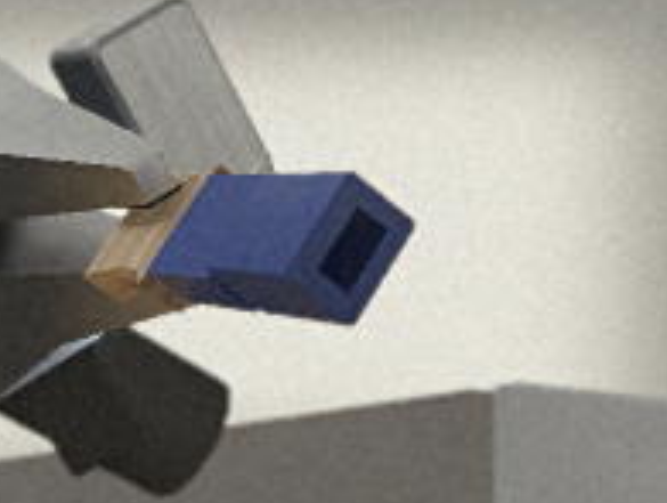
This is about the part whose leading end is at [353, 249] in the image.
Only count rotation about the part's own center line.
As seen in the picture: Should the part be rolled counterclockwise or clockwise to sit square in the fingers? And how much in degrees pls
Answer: Clockwise, 25°
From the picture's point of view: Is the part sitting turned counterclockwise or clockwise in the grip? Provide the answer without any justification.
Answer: Counterclockwise
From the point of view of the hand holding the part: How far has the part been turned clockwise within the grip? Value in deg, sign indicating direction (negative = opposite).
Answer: 25
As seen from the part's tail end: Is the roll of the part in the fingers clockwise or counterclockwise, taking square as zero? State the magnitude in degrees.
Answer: Clockwise, 25°
